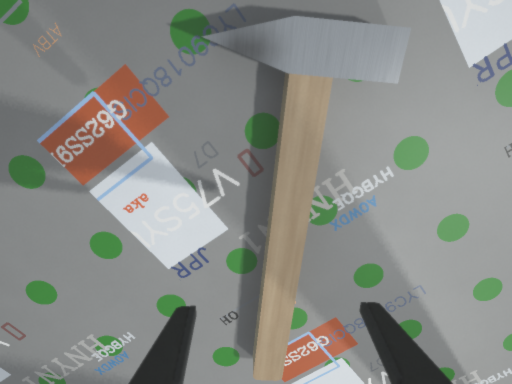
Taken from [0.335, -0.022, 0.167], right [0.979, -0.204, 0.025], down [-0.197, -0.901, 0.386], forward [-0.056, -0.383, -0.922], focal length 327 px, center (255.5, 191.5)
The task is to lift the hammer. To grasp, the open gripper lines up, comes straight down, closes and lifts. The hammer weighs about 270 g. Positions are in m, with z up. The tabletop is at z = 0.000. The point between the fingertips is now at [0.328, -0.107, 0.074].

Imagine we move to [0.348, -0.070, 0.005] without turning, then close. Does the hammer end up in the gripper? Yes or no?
Yes

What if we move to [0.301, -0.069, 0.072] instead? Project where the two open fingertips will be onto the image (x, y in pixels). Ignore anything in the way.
[86, 230] and [266, 227]

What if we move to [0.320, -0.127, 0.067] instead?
[193, 337] and [338, 334]

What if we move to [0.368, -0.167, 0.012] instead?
[304, 298] and [401, 296]

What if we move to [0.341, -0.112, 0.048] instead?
[237, 269] and [370, 267]
